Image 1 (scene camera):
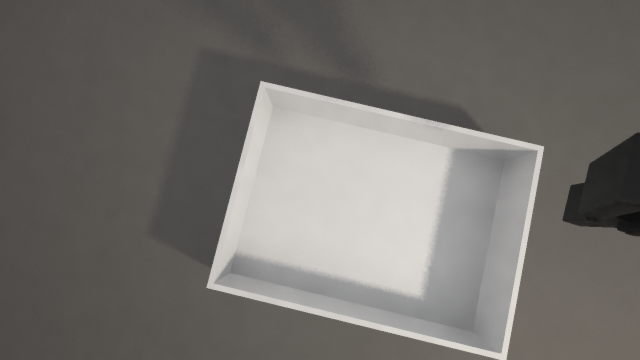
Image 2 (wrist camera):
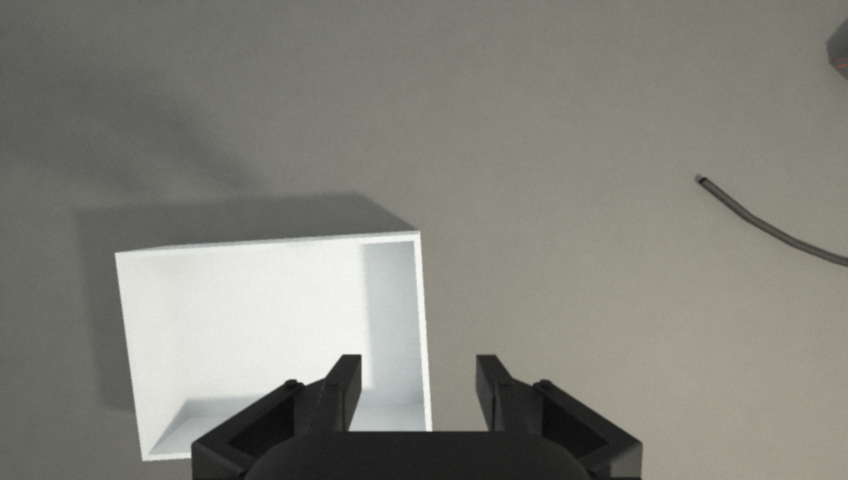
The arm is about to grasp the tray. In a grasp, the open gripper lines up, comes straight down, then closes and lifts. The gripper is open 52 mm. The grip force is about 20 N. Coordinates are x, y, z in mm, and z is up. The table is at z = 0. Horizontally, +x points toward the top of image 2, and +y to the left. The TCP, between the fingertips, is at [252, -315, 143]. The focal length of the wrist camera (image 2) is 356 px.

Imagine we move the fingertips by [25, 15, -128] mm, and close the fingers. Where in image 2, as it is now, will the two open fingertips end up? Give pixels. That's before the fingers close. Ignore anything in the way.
[368, 270] and [432, 271]

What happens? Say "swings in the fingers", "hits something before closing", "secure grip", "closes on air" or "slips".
secure grip

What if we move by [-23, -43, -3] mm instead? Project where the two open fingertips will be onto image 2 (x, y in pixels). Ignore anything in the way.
[454, 416] and [564, 416]

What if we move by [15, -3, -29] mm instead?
[376, 320] and [474, 320]

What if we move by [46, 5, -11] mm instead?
[354, 269] and [463, 270]

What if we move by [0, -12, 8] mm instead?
[387, 381] and [506, 381]
